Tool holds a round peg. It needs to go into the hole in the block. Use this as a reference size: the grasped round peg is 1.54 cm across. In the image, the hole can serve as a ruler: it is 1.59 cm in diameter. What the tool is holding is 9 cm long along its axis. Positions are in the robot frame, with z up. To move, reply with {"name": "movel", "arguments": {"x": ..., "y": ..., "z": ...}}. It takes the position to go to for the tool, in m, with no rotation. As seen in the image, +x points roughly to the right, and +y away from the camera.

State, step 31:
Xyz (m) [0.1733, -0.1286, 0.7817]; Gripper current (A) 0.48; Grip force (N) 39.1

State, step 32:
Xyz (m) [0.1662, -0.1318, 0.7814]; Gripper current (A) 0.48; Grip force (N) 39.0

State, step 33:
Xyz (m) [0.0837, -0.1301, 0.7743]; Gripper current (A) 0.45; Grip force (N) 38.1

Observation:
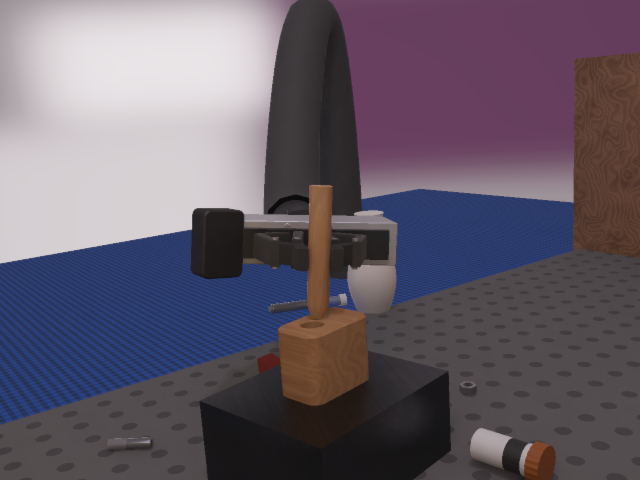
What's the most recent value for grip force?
38.1 N
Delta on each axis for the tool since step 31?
[-0.0896, -0.0015, -0.0074]
